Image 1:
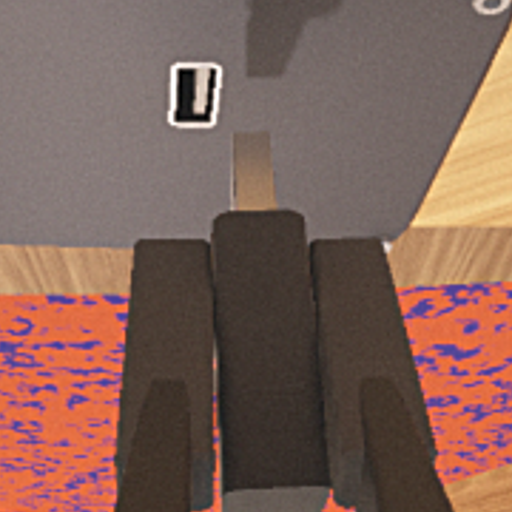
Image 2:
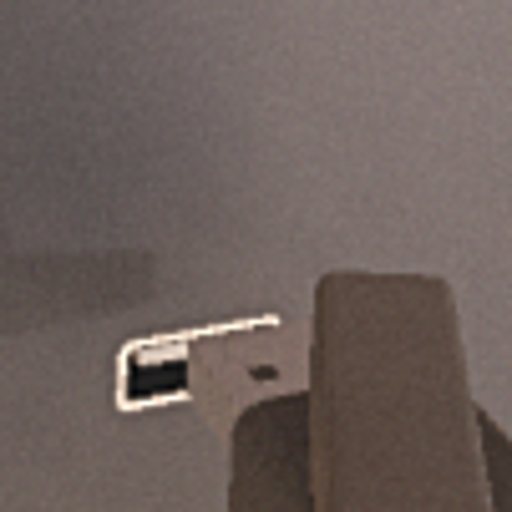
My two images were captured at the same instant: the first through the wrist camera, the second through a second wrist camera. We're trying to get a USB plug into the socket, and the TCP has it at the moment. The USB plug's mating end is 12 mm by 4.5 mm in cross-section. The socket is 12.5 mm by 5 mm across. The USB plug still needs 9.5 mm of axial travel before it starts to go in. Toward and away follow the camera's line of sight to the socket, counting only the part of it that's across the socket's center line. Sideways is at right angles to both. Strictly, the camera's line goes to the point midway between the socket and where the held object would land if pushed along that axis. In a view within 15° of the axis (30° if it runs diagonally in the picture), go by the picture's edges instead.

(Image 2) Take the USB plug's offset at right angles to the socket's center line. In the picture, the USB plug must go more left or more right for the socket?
More left

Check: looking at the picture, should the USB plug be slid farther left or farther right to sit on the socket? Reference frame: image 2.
Farther left

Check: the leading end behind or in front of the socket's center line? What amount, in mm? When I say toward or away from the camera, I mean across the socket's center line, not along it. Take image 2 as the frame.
5.2 mm in front

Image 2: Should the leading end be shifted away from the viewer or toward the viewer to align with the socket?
Away

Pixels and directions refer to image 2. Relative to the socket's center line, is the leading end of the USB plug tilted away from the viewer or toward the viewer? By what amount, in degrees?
4° away
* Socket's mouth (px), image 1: (194, 96)
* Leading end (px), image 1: (249, 160)
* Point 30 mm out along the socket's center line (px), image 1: (195, 315)
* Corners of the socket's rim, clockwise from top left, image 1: (176, 65), (217, 67), (211, 124), (173, 123)
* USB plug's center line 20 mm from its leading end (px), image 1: (259, 306)
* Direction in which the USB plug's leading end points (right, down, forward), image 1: [-0.03, -0.80, 0.61]
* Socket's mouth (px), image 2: (199, 362)
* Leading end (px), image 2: (265, 352)
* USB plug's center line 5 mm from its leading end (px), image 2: (294, 388)
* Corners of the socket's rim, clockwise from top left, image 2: (126, 348), (274, 321), (267, 375), (123, 404)
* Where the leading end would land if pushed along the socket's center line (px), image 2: (206, 288)
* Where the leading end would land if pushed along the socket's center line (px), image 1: (246, 97)
